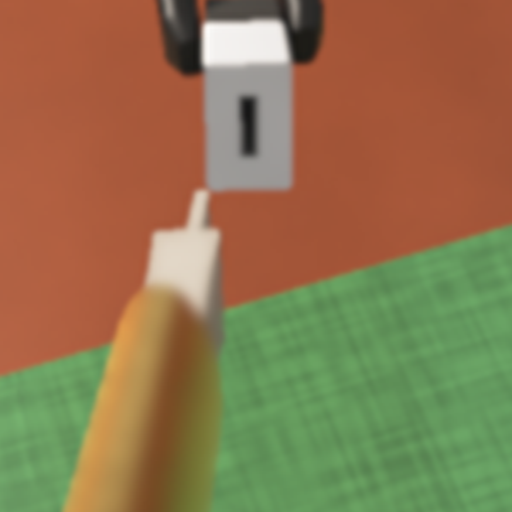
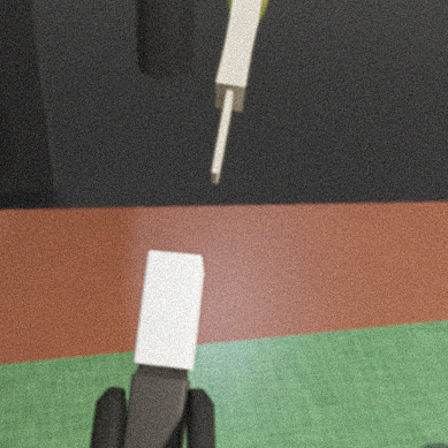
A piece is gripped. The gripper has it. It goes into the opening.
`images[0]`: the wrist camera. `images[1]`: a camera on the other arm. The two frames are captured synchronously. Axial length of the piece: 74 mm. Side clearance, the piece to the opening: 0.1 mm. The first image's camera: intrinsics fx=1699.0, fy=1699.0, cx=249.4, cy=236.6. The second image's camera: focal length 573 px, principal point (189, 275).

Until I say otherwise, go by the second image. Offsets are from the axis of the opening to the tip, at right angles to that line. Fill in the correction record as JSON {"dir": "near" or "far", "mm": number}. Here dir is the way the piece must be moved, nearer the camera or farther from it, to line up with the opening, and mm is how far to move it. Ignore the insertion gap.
{"dir": "near", "mm": 2.4}
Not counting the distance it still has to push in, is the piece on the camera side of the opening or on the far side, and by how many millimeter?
On the far side, 2.4 mm.
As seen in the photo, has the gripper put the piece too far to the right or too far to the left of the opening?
It has put it too far to the right.
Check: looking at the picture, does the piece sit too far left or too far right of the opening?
Too far right
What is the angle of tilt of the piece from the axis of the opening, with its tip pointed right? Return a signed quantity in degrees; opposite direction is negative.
-4
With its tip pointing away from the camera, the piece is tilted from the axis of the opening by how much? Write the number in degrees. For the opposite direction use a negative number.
0
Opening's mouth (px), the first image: (248, 126)
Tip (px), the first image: (203, 219)
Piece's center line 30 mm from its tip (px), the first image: (159, 431)
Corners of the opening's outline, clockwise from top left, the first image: (241, 98), (255, 97), (255, 155), (242, 155)
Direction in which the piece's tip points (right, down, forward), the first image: [0.04, -0.34, 0.94]
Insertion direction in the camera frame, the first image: [-0.02, -0.34, 0.94]
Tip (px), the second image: (214, 178)
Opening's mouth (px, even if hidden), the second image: (177, 262)
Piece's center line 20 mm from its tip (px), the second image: (240, 39)
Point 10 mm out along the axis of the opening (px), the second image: (186, 183)
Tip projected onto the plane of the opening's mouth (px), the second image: (204, 269)
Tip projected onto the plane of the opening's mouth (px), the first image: (204, 163)
